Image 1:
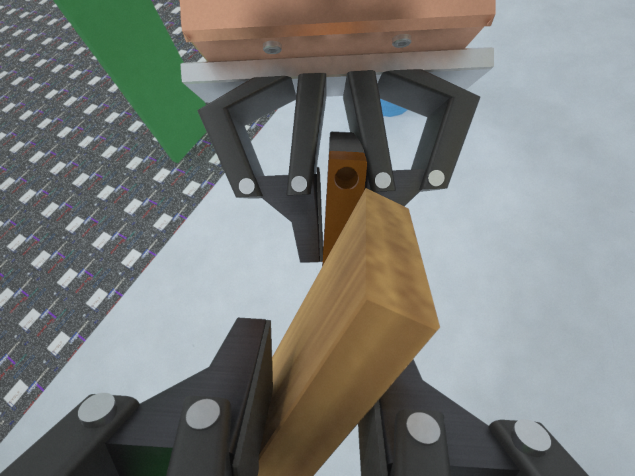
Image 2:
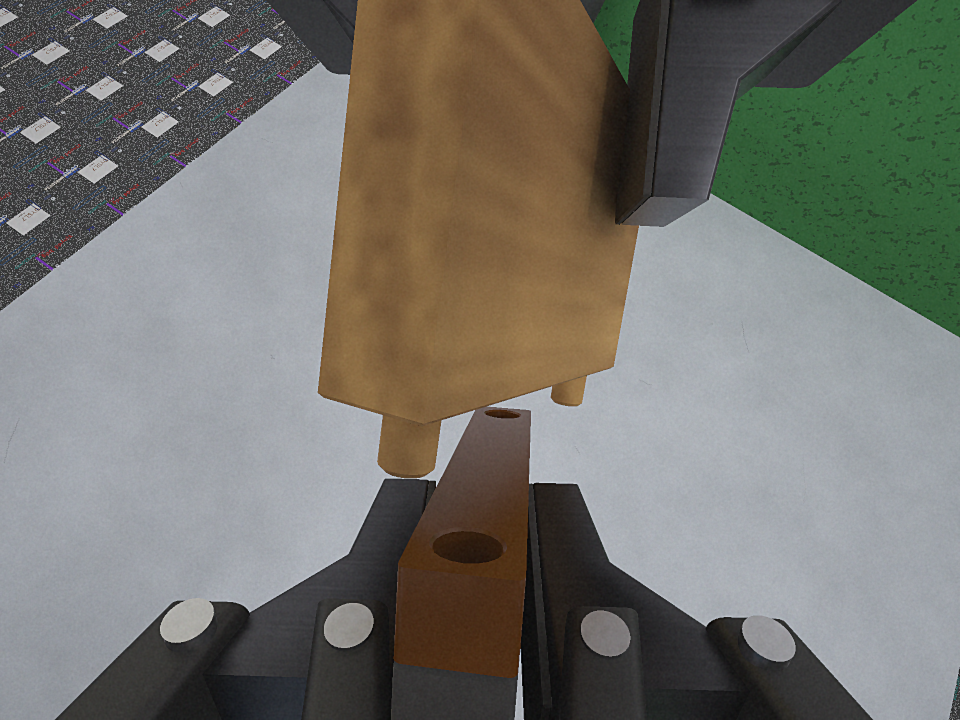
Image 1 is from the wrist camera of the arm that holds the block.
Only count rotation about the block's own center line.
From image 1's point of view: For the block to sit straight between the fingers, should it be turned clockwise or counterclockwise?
Counterclockwise
